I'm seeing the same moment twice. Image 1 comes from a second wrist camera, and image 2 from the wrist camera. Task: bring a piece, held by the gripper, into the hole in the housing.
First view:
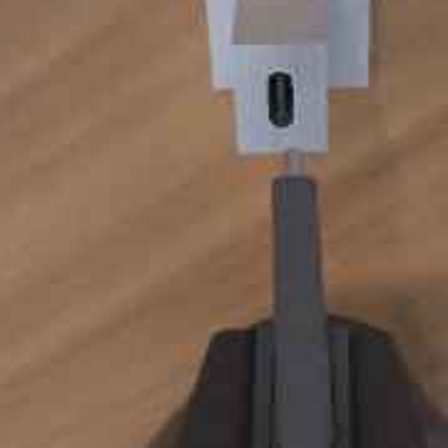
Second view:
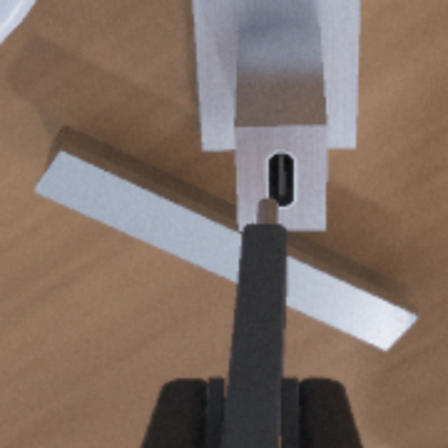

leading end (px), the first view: [292, 172]
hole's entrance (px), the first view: [280, 100]
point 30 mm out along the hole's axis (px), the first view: [272, 279]
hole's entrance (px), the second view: [281, 180]
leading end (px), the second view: [268, 222]
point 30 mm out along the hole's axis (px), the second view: [284, 361]
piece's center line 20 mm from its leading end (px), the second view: [259, 350]
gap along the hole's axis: 1.08 cm
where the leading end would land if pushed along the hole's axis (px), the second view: [268, 165]
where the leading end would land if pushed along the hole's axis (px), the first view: [294, 115]
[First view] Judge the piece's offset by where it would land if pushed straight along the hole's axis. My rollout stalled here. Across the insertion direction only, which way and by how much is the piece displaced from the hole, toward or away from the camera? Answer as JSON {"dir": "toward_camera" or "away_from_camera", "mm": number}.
{"dir": "away_from_camera", "mm": 2.4}
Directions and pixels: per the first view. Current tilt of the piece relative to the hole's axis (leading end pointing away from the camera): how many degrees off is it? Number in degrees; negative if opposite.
-0.6
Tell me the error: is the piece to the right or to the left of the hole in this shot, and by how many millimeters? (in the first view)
To the right, 1.8 millimeters
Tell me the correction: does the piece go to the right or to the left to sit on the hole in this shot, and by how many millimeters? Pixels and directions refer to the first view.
To the left, 1.8 millimeters
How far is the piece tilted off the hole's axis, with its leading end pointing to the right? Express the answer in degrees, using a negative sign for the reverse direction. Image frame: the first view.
-2.7
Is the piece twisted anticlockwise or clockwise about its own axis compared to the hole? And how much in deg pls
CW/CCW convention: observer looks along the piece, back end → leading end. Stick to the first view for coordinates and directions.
1.0 deg clockwise
